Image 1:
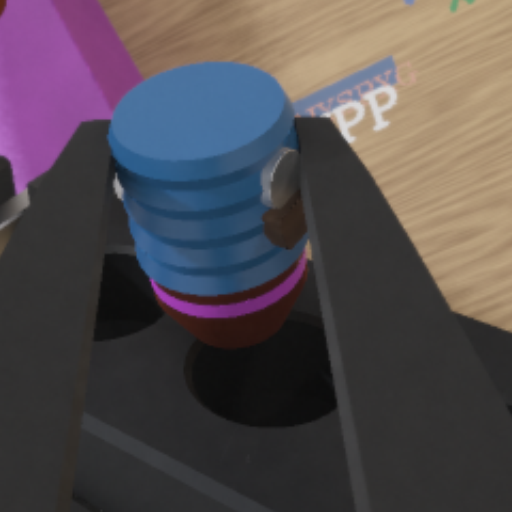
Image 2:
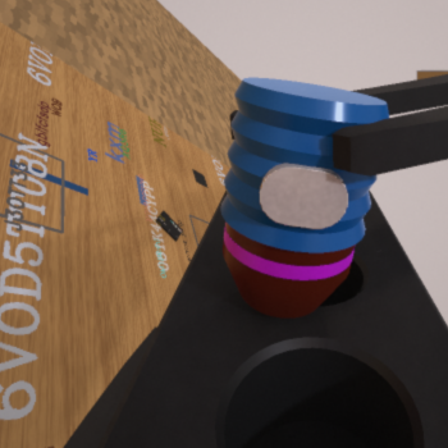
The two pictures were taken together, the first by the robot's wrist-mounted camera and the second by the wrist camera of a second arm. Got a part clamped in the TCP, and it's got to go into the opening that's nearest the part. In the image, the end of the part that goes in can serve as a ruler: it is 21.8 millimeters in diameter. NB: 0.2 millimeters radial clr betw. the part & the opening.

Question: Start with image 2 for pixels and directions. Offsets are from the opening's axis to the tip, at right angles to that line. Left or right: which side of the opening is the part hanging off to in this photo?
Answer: left
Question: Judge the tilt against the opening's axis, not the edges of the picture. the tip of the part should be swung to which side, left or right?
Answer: right
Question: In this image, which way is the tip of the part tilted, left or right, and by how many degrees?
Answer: Left, 8 degrees
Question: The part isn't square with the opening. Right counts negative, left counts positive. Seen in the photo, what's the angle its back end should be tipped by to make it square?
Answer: 8°
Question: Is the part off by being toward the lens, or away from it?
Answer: Toward the lens, 10 mm.
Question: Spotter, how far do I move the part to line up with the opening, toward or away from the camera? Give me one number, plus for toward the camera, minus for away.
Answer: -10 mm
